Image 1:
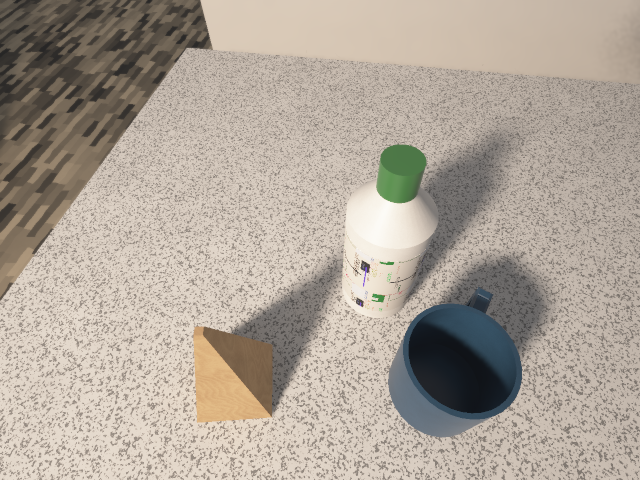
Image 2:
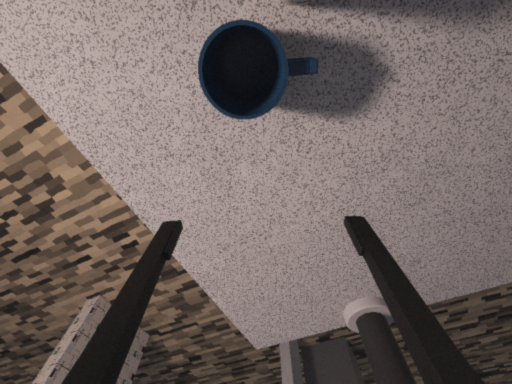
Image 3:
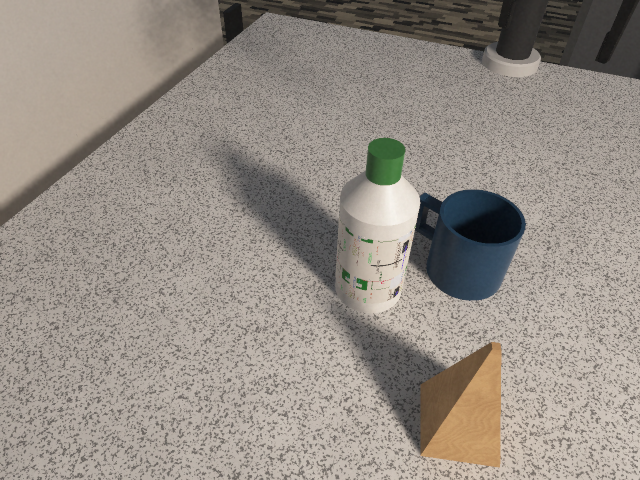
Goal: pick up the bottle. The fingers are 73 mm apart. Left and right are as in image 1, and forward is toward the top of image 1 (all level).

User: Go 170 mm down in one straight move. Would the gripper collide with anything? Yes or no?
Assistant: No
